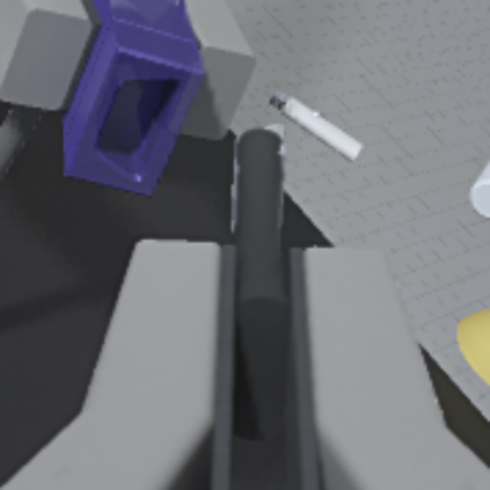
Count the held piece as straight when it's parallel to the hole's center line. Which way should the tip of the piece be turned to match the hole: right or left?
Left
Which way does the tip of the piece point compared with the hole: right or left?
Right
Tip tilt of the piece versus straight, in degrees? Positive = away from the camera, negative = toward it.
+5°
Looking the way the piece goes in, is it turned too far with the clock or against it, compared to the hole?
Against it
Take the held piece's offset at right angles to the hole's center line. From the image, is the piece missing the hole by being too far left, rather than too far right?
No
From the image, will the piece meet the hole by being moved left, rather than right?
Yes
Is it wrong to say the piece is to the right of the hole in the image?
No
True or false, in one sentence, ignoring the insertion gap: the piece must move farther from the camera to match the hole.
False, it must not move farther from the camera.
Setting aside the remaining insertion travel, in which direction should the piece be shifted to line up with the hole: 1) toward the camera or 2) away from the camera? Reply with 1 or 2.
1
